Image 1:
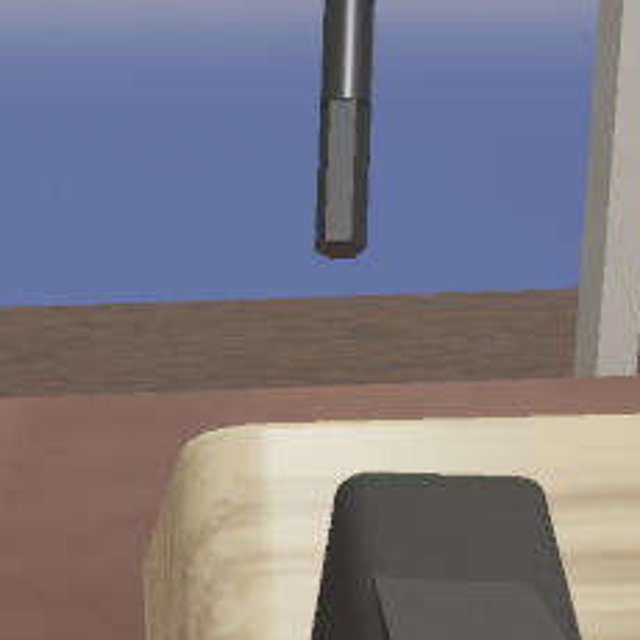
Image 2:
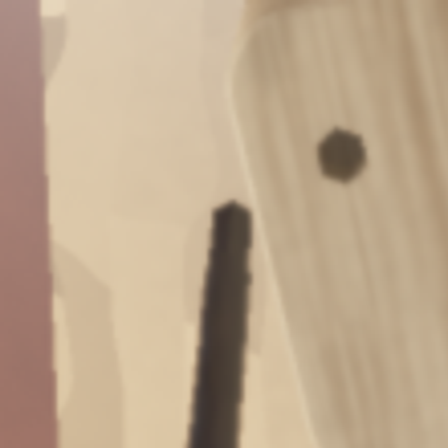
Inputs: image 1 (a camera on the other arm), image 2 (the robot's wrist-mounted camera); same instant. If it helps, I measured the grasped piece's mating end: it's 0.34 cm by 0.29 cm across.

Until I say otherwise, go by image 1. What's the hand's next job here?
Tilt the grasped piece's rear end 5 degrees left, pivoting on its leading end. Twist it 15 degrees counterclockwise, as seen from its rear end. Move the grasped piece 1 mm left and 8 mm farther from the camera. Then push it straight in.
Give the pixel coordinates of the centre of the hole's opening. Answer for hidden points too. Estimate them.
(334, 450)
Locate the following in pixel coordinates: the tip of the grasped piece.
(340, 252)
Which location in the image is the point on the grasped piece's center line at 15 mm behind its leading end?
(348, 38)
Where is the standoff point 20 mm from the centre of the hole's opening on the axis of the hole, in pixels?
(318, 171)
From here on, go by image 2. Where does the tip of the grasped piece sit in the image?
(232, 221)
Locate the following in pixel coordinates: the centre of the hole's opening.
(342, 156)
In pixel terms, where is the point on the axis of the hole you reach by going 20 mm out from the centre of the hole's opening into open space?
(333, 236)
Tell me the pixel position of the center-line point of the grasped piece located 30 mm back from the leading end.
(216, 403)
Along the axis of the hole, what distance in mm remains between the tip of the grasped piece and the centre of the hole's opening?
11 mm
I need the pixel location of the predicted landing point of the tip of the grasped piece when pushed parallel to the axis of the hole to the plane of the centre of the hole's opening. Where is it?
(242, 177)
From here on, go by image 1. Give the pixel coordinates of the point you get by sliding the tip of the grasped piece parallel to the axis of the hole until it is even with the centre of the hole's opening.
(350, 418)
